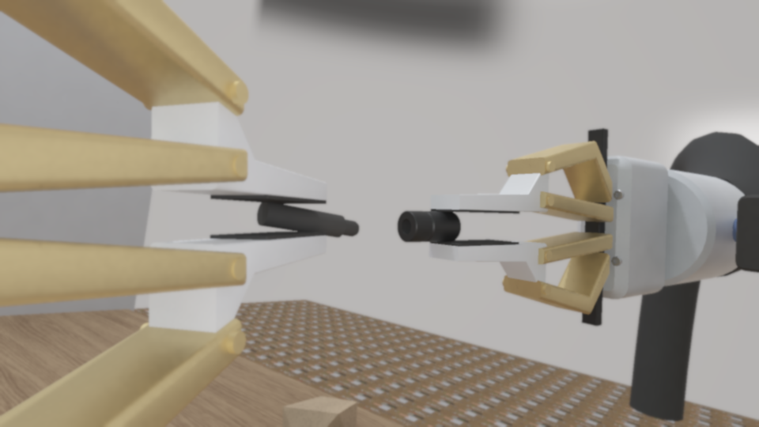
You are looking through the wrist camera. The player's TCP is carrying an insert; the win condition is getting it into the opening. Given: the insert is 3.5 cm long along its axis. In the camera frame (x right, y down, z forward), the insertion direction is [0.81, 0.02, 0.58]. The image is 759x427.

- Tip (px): [355, 229]
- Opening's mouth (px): [406, 226]
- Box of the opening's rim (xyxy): [401, 218, 411, 234]
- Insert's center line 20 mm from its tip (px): [305, 220]
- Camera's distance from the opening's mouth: 17.1 cm
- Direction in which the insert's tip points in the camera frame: [0.77, 0.16, 0.62]
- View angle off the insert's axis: 54°
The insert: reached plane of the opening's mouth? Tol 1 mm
No
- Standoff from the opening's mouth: 22.8 mm
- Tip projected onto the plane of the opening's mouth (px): [407, 229]
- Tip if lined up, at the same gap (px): [354, 226]
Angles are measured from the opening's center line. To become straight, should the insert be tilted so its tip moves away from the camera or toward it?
It should be tilted so its tip moves toward the camera.
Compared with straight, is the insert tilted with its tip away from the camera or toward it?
It's tilted with its tip away from the camera.
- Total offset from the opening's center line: 1.1 mm
